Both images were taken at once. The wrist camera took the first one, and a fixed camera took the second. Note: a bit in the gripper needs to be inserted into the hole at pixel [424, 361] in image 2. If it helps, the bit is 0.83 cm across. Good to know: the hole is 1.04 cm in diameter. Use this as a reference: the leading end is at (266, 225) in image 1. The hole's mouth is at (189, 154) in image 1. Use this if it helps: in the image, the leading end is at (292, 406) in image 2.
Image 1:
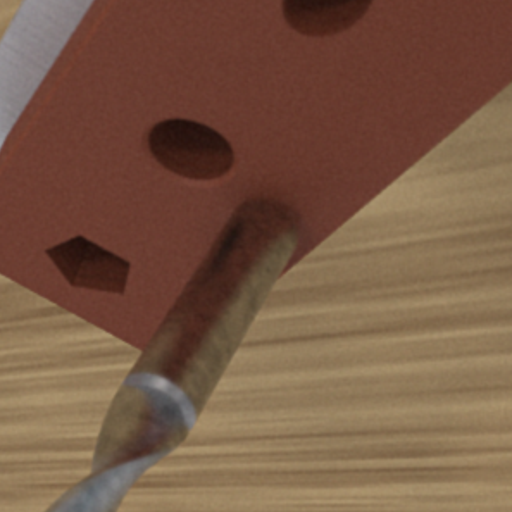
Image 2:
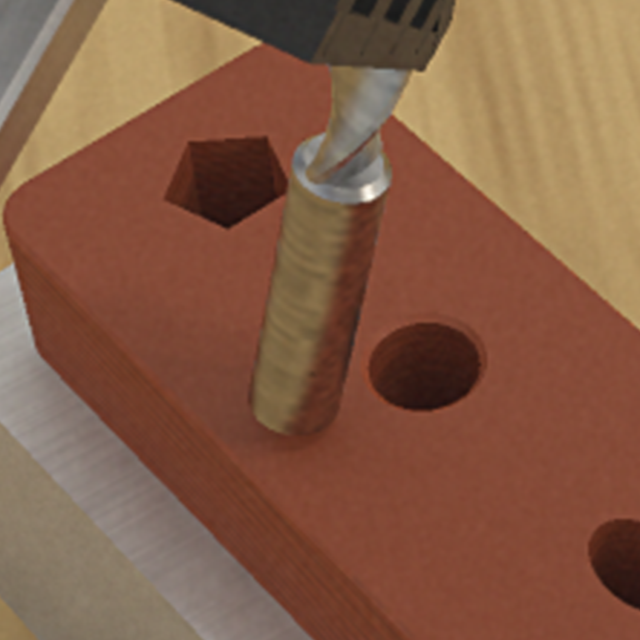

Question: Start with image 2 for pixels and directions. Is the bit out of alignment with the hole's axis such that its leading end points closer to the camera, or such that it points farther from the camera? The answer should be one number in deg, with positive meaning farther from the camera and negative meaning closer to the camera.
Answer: -1
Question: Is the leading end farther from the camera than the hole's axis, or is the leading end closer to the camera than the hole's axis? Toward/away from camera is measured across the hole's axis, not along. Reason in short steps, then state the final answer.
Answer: Image 2: leading end at (292, 406), hole at (424, 361)
Image 1: leading end at (266, 225), hole at (189, 154)
Let g be the gap along the axis, d the offset away from image 2's camera, and s the offset to the right in image 2
s ≈ -12.3 mm
In image 2 it looks -2.7 mm out along the axis: 0.62 g + 0.78 d + 0.03 s = -2.7
In image 1 it looks 11.5 mm across the axis (right is positive): -0.72 d - 0.7 s = 11.5
Solving: g = 1.3 mm, d = -4.0 mm
Answer: closer
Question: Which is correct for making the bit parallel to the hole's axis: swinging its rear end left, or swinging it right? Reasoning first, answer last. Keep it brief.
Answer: Leading end at (292, 406)
30 mm back along its center line: (340, 175)
If it were straight, that would be at (258, 185)
The difference has a component of 83.4 px right
At about 12.11 px/mm, that's 83.4 / 12.11 = 6.9 mm
Its rear end leans asin(6.9 / 30) = 13° that way, so its leading end points left
Answer: left
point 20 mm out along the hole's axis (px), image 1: (138, 288)
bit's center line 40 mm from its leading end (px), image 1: (118, 468)
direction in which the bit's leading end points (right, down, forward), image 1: [0.49, -0.54, 0.68]
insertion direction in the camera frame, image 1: [0.35, -0.71, 0.61]
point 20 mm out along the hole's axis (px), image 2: (409, 219)
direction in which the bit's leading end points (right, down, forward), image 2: [-0.22, 0.69, 0.68]
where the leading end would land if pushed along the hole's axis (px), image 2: (294, 414)
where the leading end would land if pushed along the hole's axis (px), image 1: (268, 218)
